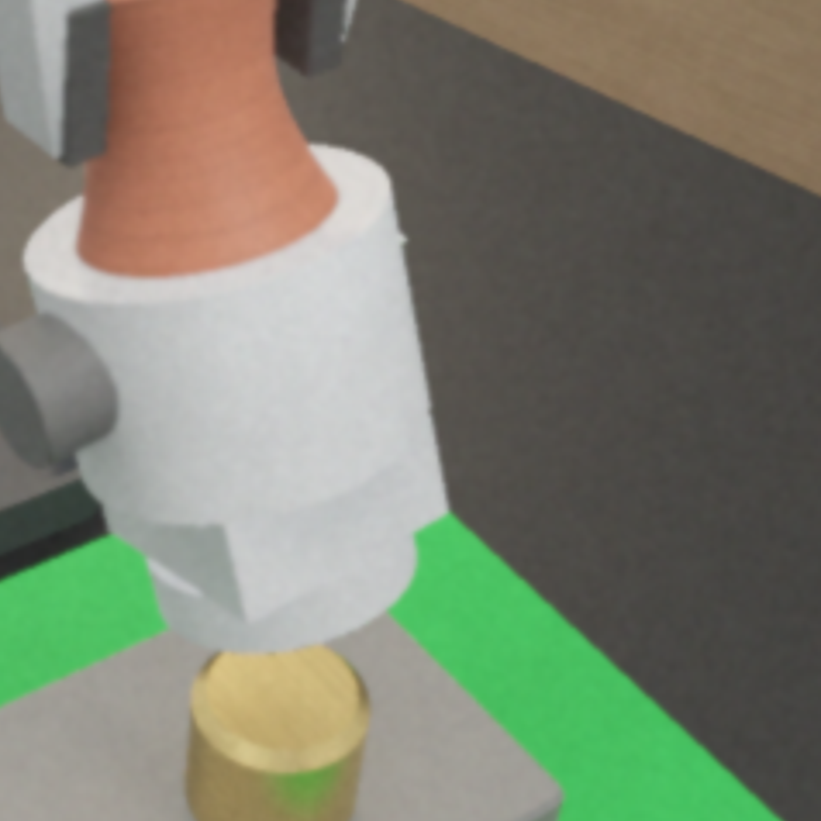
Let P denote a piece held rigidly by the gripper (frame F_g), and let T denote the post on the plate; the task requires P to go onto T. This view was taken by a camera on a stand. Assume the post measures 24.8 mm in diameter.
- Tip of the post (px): (282, 691)
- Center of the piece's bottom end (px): (287, 576)
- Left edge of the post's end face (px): (207, 682)
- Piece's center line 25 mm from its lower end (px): (249, 408)
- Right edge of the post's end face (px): (357, 700)
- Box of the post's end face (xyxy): [206, 635, 357, 750]
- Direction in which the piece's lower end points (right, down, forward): [0.19, 0.89, 0.42]
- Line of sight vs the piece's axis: 57.7°
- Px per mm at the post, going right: 7.3
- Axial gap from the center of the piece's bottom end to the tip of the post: 23.6 mm
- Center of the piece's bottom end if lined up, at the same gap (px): (297, 568)
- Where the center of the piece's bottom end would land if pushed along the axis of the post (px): (272, 699)

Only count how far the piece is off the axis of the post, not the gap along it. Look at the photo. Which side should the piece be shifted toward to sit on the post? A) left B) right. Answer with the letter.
B

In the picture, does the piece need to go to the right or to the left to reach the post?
It needs to go to the right.

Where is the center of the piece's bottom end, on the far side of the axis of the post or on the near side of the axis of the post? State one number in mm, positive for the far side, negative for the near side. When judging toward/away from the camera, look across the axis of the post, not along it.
-1.7

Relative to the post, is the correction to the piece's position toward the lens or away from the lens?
Away from the lens

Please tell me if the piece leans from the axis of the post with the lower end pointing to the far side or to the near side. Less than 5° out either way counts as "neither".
Near side

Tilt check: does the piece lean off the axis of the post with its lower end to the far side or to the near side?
Near side

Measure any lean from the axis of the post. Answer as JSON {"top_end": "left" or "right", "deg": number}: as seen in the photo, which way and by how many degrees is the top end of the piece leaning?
{"top_end": "left", "deg": 16.3}

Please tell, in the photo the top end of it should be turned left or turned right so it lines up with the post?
right
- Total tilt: 19.6°
